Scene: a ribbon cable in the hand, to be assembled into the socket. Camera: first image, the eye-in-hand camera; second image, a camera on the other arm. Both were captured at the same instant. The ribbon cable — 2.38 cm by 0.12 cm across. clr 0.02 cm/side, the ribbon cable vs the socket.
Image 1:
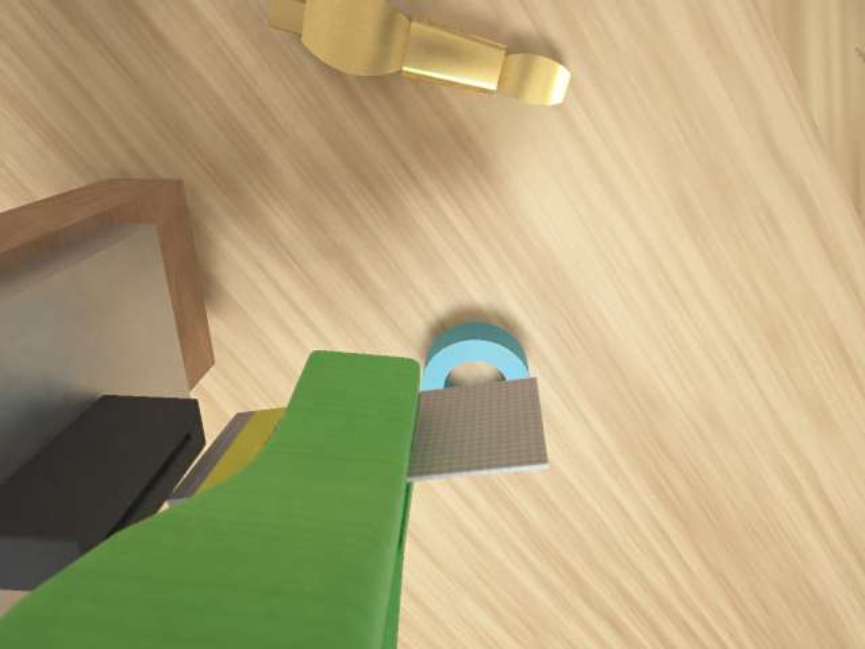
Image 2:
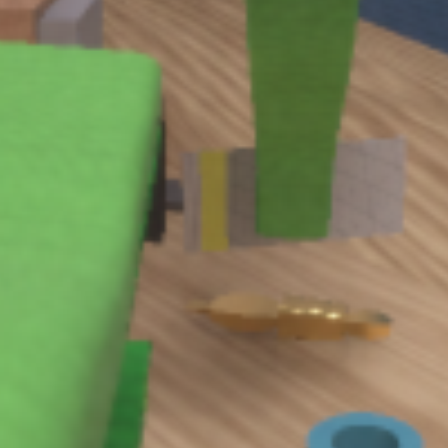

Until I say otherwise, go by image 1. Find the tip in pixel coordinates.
(206, 454)

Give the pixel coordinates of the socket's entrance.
(154, 483)

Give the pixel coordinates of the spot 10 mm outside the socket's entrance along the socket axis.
(219, 486)

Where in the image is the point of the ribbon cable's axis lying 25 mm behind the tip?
(355, 437)

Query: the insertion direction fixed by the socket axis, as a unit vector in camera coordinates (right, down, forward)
[-1.00, -0.03, 0.07]

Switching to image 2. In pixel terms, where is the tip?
(183, 203)

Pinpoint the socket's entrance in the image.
(163, 169)

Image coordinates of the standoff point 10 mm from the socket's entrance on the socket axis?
(207, 170)

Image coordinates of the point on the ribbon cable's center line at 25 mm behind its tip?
(289, 195)

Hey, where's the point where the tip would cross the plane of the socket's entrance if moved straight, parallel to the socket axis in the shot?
(163, 202)

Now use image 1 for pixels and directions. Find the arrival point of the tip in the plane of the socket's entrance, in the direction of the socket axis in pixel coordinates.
(179, 453)

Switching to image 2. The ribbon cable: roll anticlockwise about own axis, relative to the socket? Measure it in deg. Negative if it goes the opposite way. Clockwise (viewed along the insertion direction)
-3

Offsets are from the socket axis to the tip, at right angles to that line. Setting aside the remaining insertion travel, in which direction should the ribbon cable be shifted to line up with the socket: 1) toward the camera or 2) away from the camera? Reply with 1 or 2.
1

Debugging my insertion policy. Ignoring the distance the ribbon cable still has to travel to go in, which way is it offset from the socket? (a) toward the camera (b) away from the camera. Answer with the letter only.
b

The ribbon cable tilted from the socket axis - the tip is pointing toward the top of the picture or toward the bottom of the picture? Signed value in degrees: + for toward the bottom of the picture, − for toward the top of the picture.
5

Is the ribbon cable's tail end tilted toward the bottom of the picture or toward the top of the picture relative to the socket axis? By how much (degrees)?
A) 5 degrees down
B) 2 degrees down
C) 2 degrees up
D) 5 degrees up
D

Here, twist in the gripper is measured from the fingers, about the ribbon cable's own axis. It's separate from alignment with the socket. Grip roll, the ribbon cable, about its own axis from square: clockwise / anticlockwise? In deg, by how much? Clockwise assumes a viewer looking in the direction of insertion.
Clockwise, 12 degrees

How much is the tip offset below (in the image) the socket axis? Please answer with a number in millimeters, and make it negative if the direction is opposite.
7.6

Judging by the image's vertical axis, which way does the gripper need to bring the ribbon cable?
Up

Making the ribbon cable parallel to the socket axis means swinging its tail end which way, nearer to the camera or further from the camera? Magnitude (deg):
Nearer, 11 degrees

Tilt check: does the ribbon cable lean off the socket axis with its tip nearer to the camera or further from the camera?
Nearer
